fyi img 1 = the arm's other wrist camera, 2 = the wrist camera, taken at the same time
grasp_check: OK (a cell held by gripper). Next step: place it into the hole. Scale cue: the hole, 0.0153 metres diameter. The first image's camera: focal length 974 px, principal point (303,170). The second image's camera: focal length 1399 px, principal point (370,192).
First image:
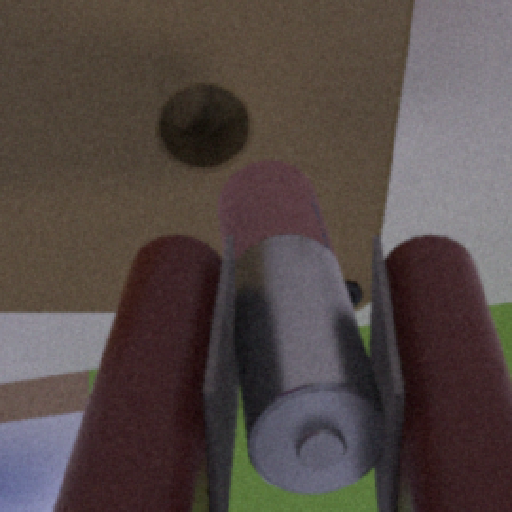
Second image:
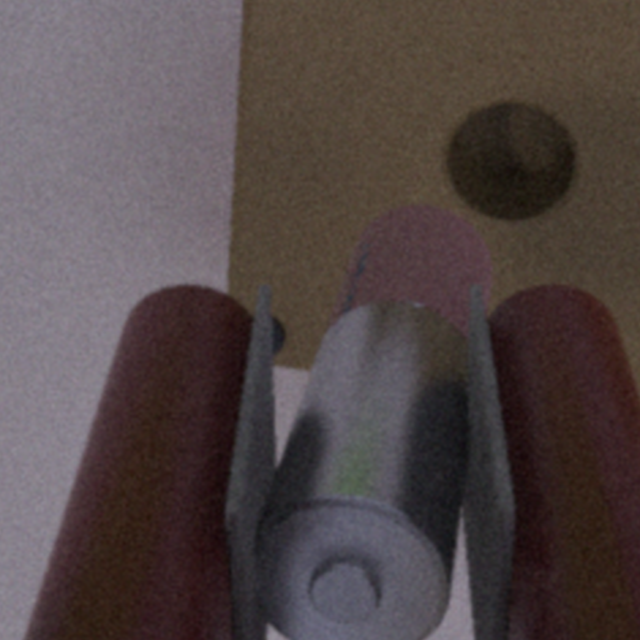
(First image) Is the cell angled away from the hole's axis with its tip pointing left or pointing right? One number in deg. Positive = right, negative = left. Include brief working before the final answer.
Tip at (267,203)
50 mm back along its center line: (319,442)
If it were straight, that would be at (318,442)
The difference has a component of 1.5 px right
At about 10.16 px/mm, that's 1.5 / 10.16 = 0.1 mm
Its rear end leans asin(0.1 / 50) = 0° that way
Answer: 0
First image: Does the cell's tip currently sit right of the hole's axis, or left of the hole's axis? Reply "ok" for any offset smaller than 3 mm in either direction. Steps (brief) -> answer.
Tip at (267,203), hole at (204,128)
Gap along the axis ≈ 28.5 mm
Pushed straight in, it lands at (250,125)
Its miss has a component of 45.4 px right
Scale that way ≈ 5.91 px/mm
Offset = 45.4 / 5.91 = 7.7 mm
Answer: right
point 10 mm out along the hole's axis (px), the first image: (207,154)
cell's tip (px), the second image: (421,267)
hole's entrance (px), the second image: (510,165)
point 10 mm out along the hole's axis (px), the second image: (506,198)
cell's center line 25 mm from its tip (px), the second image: (391,395)
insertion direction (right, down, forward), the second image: [0.13, -0.39, 0.91]
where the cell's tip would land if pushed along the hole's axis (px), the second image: (445,163)
